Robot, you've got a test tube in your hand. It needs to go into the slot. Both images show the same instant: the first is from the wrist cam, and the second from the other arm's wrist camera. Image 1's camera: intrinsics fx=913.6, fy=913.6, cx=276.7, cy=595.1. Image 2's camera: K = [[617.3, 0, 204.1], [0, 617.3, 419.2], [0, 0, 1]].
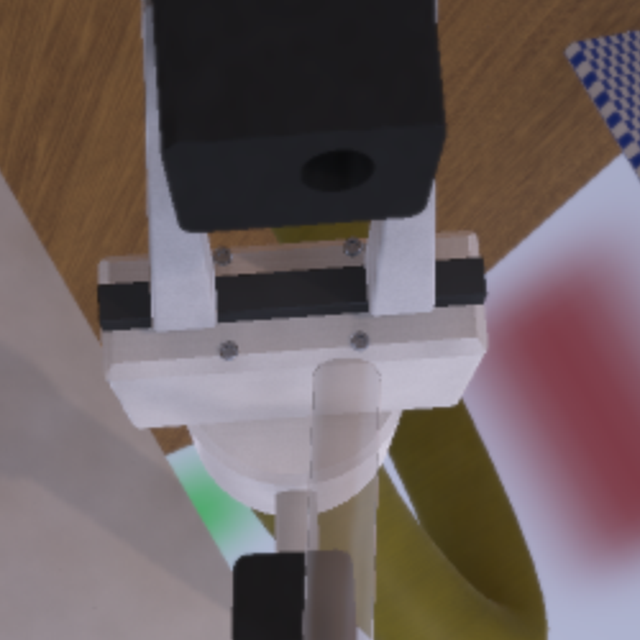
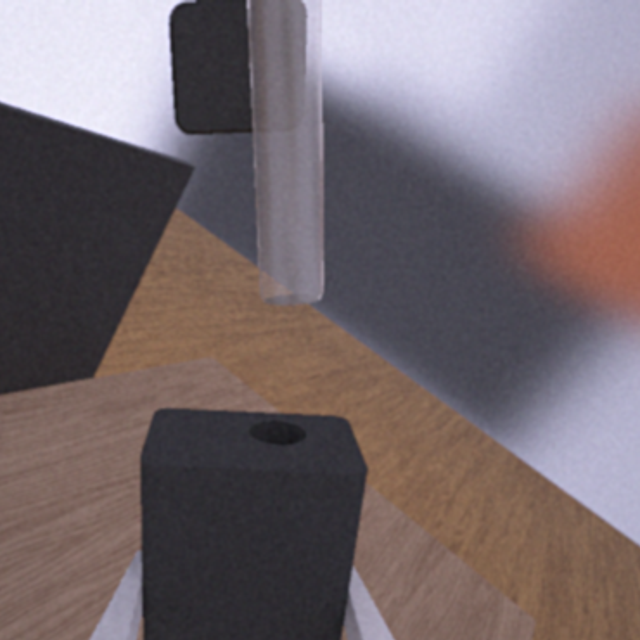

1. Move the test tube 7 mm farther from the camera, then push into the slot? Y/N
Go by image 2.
No. Tilt the test tube's tail end 6 deg right, pivoting on its tip. Then make that move, and push it straight in.
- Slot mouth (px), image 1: [337, 171]
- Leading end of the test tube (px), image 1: [346, 369]
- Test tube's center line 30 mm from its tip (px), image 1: [340, 573]
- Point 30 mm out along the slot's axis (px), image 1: [353, 378]
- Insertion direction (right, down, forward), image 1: [-0.07, -0.99, 0.09]
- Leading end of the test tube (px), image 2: [291, 299]
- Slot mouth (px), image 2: [277, 432]
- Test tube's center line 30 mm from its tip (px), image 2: [286, 85]
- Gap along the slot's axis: 26 mm
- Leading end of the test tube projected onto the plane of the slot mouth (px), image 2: [278, 448]
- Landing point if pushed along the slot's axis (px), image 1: [333, 197]
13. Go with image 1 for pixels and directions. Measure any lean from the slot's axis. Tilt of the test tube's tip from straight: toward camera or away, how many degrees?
Away, 3°
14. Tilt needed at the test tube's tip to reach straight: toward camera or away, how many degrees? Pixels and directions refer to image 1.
Toward, 3°
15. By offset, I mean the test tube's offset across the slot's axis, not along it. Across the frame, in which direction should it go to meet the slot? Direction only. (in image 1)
right
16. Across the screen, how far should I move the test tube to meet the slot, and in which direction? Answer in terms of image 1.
1 mm to the right
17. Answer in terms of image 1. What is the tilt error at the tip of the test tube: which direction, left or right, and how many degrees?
Right, 6°
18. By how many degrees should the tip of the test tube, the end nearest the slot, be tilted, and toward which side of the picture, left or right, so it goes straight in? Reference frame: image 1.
6° to the left
